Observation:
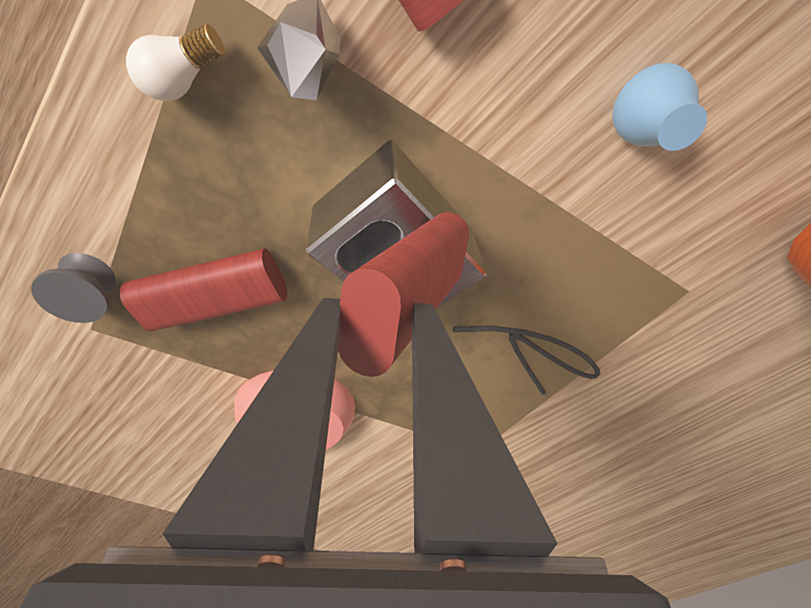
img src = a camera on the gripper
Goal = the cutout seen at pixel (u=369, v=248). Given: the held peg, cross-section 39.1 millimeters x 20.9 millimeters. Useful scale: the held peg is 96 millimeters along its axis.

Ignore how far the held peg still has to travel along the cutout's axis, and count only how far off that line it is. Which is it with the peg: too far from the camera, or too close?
Too close to the camera, 3.1 mm.
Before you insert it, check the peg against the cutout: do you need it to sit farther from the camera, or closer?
Farther
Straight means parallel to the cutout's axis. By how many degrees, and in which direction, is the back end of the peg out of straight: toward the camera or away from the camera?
23°, toward the camera
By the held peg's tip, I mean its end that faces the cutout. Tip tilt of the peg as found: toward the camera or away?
As found, the tip is tilted 23° away from the camera.
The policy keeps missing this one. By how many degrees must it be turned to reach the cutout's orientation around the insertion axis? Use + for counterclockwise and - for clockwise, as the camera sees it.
-45°
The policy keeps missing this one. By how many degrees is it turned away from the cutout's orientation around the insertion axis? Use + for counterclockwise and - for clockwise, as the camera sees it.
45°
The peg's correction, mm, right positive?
-39.1 mm
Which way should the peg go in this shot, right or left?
It should go left.
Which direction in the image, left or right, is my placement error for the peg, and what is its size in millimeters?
Right, 39.1 mm
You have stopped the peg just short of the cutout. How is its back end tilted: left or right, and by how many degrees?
Left, 22°
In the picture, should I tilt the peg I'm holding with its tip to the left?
Yes
